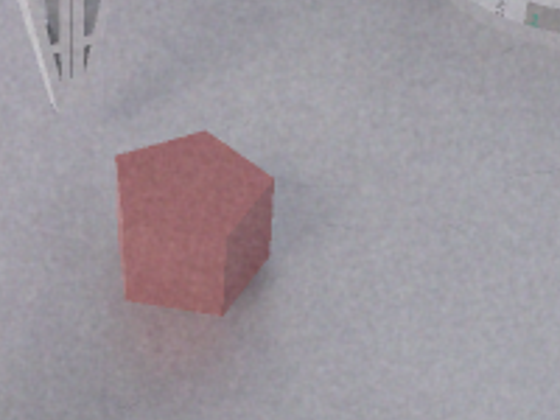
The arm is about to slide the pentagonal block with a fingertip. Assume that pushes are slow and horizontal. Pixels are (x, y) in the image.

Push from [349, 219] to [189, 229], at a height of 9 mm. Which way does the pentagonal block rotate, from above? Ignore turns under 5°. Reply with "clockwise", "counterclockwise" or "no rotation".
no rotation
